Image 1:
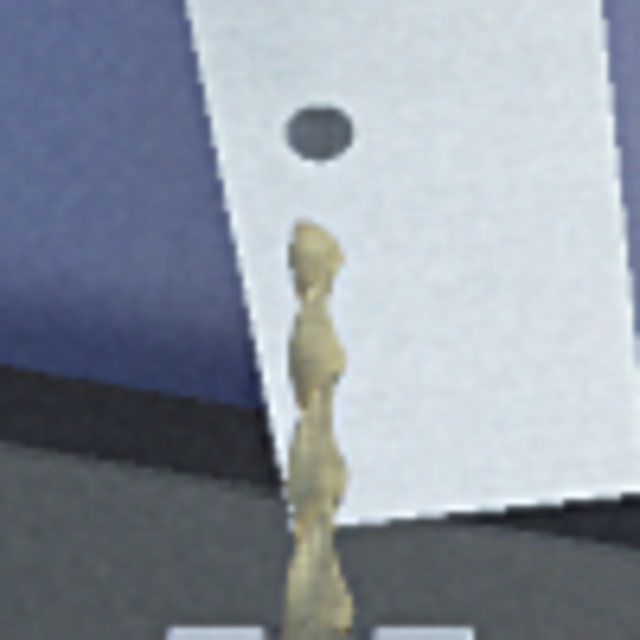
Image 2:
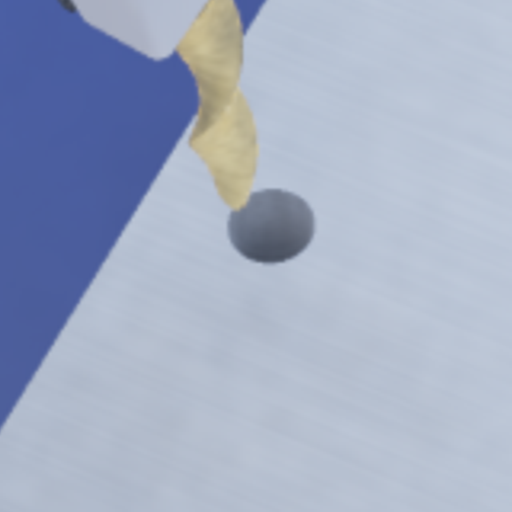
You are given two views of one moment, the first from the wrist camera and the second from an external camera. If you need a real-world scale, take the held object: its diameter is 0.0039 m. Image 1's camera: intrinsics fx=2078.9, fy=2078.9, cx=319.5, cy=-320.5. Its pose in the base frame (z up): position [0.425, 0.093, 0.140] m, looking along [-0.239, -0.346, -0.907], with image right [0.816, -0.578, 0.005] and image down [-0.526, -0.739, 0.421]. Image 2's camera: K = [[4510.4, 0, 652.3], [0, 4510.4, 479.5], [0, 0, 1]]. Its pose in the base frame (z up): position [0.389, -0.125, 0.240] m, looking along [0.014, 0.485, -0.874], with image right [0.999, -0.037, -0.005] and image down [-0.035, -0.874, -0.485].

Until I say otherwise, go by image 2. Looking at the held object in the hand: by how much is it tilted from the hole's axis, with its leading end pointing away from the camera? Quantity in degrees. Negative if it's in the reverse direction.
0

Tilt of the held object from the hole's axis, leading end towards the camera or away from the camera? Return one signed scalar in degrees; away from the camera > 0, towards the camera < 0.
0

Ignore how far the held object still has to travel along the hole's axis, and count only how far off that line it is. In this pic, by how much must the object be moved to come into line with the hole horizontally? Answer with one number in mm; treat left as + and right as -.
-2 mm

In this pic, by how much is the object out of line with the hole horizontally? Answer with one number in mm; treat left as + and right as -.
+2 mm

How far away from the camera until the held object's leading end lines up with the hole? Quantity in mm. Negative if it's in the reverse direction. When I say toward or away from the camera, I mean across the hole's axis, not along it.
2

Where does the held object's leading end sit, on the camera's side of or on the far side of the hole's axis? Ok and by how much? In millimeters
camera's side, 2 mm
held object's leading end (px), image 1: [316, 236]
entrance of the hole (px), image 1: [319, 133]
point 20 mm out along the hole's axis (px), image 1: [321, 326]
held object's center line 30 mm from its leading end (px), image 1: [318, 587]
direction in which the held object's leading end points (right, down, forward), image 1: [0.00, -0.42, 0.91]
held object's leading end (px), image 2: [229, 181]
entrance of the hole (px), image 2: [271, 226]
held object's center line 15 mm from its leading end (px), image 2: [205, 29]
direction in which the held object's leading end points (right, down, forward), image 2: [0.00, 0.49, 0.87]
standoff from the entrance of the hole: 8 mm
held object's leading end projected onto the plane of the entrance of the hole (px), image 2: [241, 256]
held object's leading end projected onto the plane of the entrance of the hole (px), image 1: [316, 163]

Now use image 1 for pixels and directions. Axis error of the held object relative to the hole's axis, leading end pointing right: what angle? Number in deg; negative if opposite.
0

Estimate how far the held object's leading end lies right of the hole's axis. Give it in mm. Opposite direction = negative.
0

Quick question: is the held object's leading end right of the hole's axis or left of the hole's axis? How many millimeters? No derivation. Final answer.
0 mm
